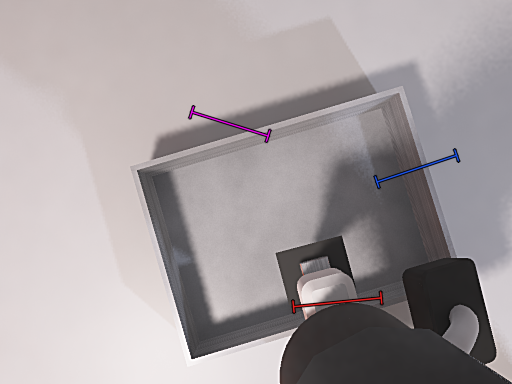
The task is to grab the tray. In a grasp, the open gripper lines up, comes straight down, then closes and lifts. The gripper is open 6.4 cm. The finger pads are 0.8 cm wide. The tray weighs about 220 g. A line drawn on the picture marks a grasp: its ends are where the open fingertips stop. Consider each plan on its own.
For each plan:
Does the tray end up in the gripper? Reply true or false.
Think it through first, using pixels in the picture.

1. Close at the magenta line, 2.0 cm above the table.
Open fingertips: [191, 112] and [268, 135]
Way in: a finger hits the tray at [270, 125].
Answer: false

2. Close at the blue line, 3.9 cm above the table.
Open fingertips: [377, 182] and [456, 155]
Way in: clear.
The fingers overlap it by 2.1 cm from their tips.
Width at the pads: 0.4 cm
Once gripped, the pads press on it head-on.
Weight: about 220 g
Center of mass: [292, 223], 10.2 cm horizontally from the middle of where it's gripped
The pads can hold that.
Answer: true
